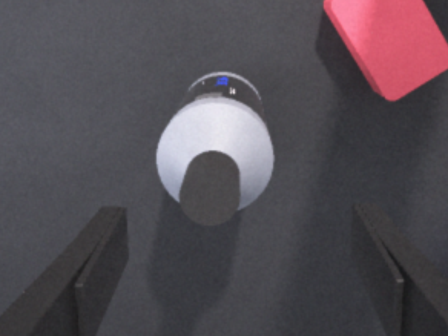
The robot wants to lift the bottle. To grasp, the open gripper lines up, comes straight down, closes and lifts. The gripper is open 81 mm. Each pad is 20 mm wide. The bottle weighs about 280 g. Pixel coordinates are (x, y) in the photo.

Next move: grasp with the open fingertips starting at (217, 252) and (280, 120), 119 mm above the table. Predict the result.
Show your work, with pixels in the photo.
Way in: clear.
The fingers overlap it by 29 mm from their tips.
They meet a corner or a slope.
That's too steep for friction to hold.
Answer: It slips out of the fingers as they lift.
